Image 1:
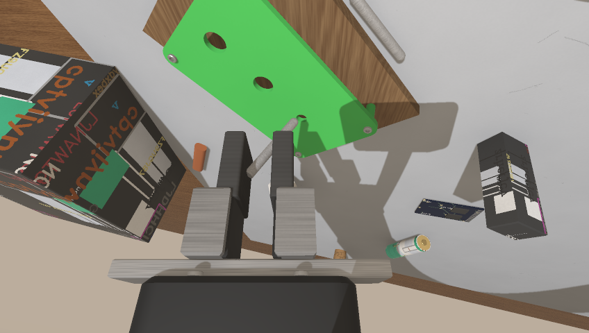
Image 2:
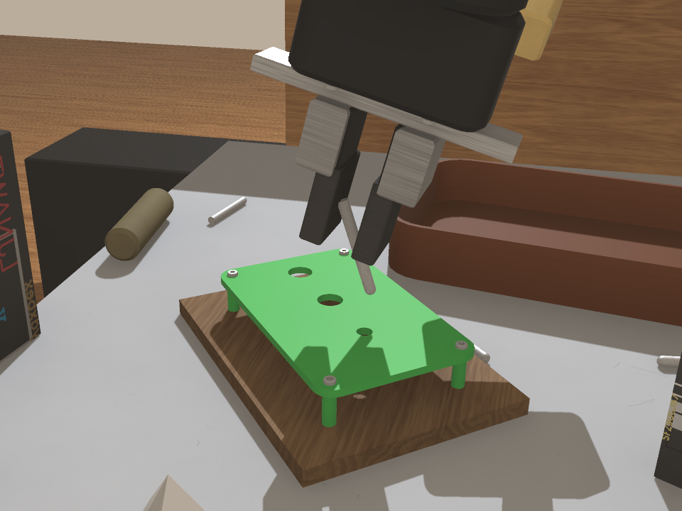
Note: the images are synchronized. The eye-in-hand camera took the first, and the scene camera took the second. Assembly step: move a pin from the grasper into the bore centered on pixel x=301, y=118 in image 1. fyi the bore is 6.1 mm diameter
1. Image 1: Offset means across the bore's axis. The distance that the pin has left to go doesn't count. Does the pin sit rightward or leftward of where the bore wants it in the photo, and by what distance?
Leftward, 2.6 mm

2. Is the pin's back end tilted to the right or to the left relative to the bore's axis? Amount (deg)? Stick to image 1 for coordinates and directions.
Left, 19.4°

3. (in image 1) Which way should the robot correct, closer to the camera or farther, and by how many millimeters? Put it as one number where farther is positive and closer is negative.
+10.6 mm

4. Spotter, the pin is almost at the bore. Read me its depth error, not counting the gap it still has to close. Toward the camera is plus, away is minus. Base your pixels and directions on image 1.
+10.6 mm

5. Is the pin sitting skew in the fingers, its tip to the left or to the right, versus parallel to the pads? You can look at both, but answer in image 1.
Right

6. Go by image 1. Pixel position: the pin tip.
(296, 119)

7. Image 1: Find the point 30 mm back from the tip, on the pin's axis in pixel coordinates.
(259, 161)

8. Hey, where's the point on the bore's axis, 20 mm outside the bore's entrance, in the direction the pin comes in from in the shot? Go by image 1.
(292, 147)

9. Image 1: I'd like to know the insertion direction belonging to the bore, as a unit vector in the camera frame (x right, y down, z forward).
[0.24, -0.84, 0.49]

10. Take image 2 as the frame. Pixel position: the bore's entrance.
(364, 331)

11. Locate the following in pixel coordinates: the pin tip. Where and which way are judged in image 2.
(371, 294)

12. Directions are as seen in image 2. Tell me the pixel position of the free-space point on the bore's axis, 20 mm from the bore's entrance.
(366, 283)

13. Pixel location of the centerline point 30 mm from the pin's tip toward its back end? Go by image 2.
(348, 220)

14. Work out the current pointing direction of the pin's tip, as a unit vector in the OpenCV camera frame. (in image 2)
[0.29, 0.91, 0.28]

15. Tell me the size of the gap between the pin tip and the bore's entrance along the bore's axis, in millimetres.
10.3 mm

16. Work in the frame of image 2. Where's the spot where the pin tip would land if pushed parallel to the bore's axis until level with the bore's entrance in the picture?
(370, 318)

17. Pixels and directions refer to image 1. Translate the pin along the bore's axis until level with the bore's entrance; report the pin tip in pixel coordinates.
(300, 104)
